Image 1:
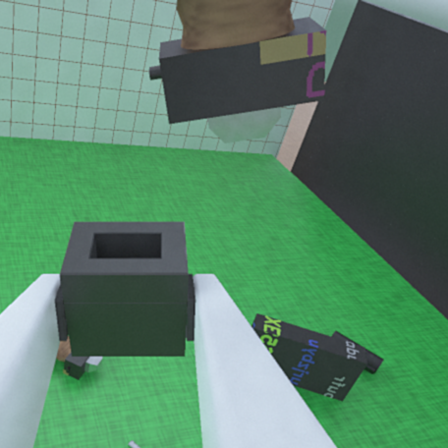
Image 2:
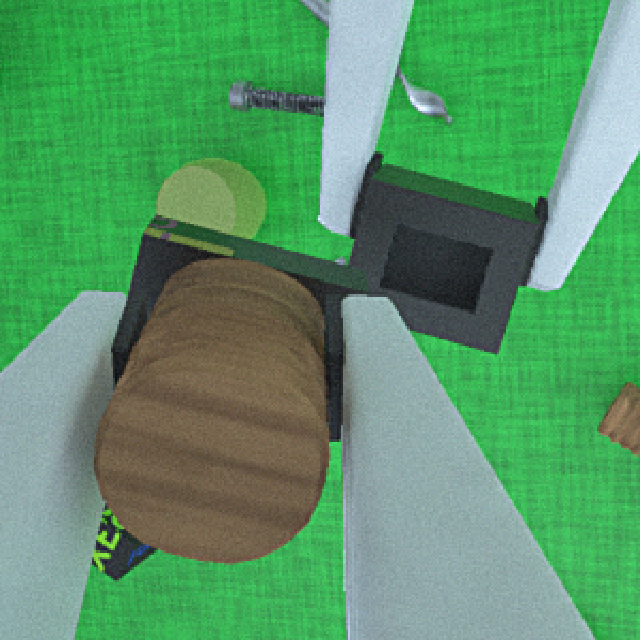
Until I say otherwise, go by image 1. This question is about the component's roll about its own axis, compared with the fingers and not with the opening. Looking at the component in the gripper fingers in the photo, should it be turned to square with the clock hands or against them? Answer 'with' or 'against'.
against
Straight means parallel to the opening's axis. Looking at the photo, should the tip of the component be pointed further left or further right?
It should be pointed further left.
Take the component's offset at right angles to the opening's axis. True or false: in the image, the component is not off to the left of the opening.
True
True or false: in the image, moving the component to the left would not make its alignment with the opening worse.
True
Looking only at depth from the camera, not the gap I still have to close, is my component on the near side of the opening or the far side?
It's on the far side.
